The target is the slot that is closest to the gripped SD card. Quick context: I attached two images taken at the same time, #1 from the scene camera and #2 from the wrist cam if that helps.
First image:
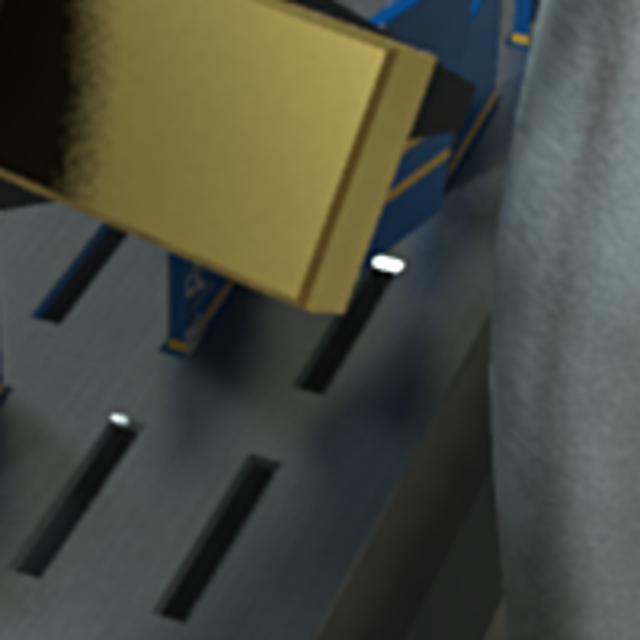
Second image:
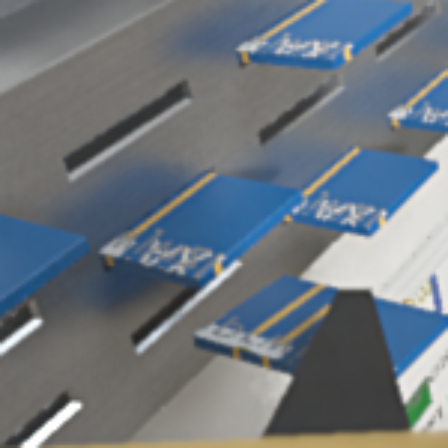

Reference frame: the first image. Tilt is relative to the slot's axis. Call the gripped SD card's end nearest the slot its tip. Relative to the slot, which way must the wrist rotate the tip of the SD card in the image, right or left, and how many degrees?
Right, 4 degrees
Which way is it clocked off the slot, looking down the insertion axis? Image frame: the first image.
Clockwise
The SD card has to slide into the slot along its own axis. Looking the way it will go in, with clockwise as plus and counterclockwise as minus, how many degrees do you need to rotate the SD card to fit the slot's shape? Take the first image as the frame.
-13°
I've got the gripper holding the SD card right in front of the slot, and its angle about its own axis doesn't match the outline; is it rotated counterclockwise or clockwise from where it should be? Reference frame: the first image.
It's rotated 13° clockwise from where it should be.
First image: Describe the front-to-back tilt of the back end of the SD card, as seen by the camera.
Leaning away from the camera
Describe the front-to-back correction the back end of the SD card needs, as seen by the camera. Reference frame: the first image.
Leaning toward the camera
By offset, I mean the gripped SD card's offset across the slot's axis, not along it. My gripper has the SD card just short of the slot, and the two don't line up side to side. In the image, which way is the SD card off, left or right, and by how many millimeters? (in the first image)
Right, 2.5 mm
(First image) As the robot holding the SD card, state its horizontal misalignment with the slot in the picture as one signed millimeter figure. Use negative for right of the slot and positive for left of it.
-2.5 mm
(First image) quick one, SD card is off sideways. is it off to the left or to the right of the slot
to the right
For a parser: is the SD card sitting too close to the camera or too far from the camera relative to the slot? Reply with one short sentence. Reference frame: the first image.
It is too far from the camera.
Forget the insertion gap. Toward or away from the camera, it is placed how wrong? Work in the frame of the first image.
Too far away from the camera
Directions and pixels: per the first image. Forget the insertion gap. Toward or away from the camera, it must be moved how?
Toward the camera
